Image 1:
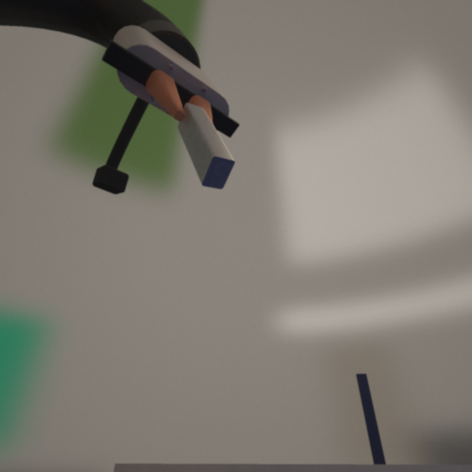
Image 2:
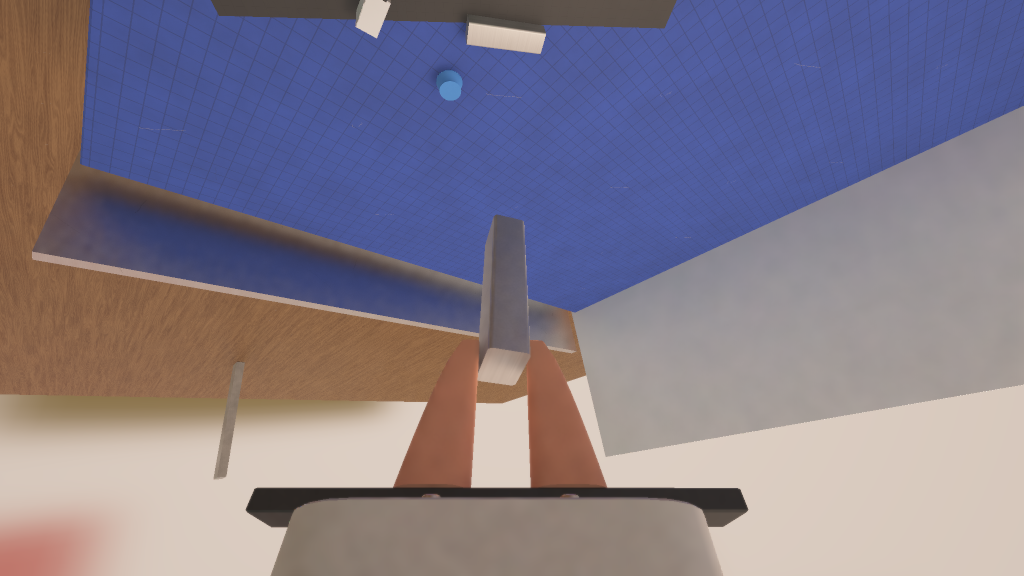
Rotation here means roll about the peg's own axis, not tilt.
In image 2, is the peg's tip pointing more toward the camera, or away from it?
away

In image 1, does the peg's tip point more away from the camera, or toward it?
toward

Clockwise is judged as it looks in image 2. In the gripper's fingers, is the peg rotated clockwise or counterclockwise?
clockwise
